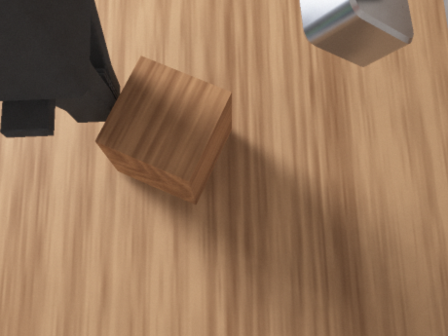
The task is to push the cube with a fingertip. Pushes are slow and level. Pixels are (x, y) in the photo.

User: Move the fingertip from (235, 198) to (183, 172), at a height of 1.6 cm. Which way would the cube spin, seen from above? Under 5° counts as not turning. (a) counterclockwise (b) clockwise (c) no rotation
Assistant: b
